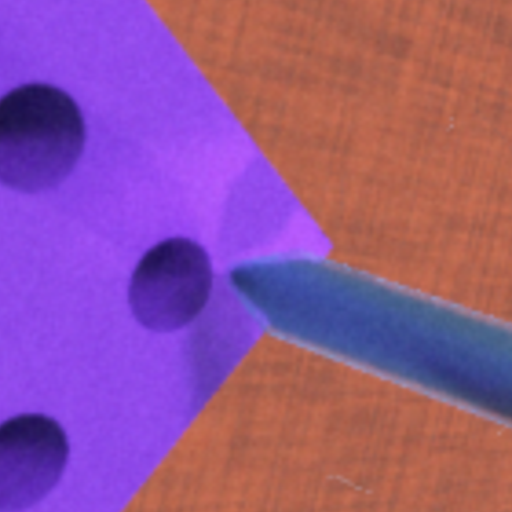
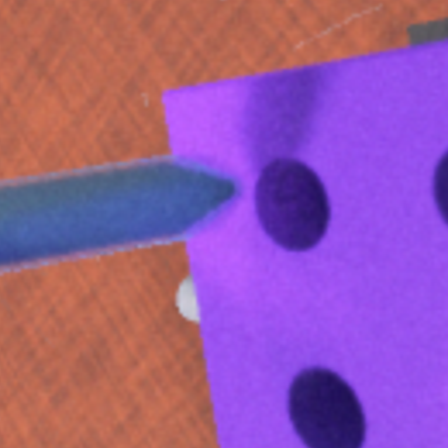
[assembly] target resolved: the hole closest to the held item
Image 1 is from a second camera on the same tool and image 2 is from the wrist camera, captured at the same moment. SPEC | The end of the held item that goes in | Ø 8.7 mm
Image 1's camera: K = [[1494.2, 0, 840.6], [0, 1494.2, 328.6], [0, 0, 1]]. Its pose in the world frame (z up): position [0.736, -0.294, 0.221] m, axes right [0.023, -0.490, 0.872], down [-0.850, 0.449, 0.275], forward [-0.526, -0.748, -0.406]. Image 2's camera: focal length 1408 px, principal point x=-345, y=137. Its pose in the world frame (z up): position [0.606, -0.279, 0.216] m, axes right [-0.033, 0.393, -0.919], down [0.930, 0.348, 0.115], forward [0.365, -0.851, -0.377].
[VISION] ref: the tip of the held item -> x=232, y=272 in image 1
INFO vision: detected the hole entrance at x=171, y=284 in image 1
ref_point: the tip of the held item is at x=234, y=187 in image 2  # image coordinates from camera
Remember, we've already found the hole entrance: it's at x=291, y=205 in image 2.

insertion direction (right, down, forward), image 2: [0.92, -0.12, 0.38]
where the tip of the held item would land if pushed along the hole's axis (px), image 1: x=213, y=265
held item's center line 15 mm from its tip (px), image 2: x=119, y=206

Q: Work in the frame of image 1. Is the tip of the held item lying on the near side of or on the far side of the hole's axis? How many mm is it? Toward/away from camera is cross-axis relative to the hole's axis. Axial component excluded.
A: 3.9 mm to the far side
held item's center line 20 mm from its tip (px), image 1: x=384, y=328
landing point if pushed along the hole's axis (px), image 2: x=254, y=184
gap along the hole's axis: 2.6 mm
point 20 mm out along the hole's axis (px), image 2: x=134, y=232

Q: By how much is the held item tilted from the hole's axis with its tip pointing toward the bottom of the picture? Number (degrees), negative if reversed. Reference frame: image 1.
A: 0
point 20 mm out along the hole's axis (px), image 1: x=323, y=342
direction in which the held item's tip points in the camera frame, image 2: [0.92, -0.12, 0.38]
